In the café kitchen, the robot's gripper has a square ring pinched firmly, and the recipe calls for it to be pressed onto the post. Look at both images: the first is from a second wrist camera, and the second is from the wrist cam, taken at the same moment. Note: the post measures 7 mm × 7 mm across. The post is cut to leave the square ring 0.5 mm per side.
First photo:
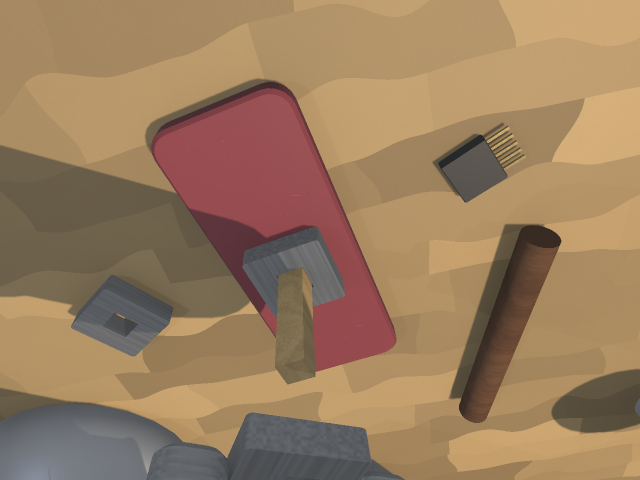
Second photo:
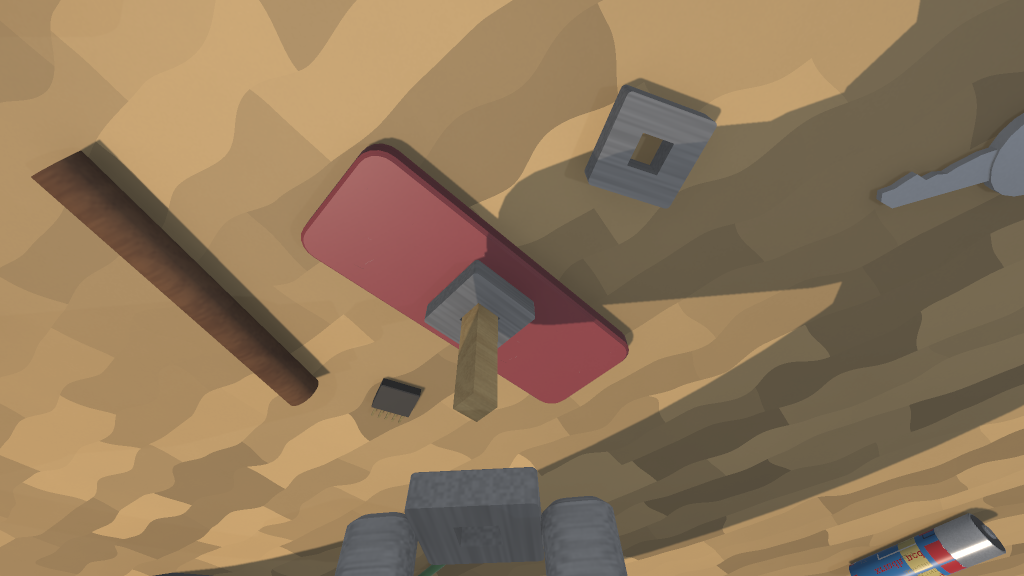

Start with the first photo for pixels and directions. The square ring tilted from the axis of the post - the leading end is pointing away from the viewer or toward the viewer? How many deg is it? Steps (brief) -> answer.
If it were straight, the square ring would be seen about 62° from end-on
It's seen about 61° from end-on
Its tail end leans 62 - 61 = 1° toward the viewer, so its leading end points away from the viewer
Answer: Away, 1 degree
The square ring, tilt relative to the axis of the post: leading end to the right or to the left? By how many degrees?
Left, 2 degrees
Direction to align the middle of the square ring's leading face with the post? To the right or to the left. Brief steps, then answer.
Leading end at (290, 453), post at (295, 372)
Gap along the axis ≈ 20.3 mm
Pushed straight on, it lands at (291, 364)
Its miss has a component of 4.4 px to the left
Scale that way ≈ 4.48 px/mm
Offset = 4.4 / 4.48 = 1.0 mm
Answer: Right
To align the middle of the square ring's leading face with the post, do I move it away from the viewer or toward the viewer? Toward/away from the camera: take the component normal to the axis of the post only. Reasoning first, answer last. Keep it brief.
The first photo: leading end at (290, 453), post at (295, 372)
The second photo: leading end at (481, 500), post at (475, 408)
Let g be the gap along the axis, d the offset away from the first photo's camera, and s the offset to the right in the first photo
s ≈ -1.0 mm
In the first photo it looks 14.6 mm out along the axis: 0.8 g + 0.61 d = 14.6
In the second photo it looks 16.9 mm out along the axis: 0.78 g - 0.56 d + 0.29 s = 16.9
Solving: g = 20.2 mm, d = -2.6 mm
Answer: Away
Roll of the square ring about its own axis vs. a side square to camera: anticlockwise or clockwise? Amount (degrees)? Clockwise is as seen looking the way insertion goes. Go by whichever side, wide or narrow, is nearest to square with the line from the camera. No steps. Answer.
Clockwise, 19 degrees
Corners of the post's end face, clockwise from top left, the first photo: (274, 367), (303, 358), (315, 376), (287, 384)
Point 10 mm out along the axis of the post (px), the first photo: (295, 411)
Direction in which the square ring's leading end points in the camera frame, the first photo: [-0.08, -0.59, 0.80]
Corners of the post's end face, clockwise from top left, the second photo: (452, 408), (473, 393), (497, 407), (476, 422)
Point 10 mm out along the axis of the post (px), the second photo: (473, 447)
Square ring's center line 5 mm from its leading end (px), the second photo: (479, 527)
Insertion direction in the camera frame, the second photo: [-0.02, -0.60, 0.80]
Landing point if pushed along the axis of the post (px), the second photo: (484, 413)
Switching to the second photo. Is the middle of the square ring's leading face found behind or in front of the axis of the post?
Behind
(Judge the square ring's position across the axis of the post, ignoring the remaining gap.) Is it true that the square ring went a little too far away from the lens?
Yes
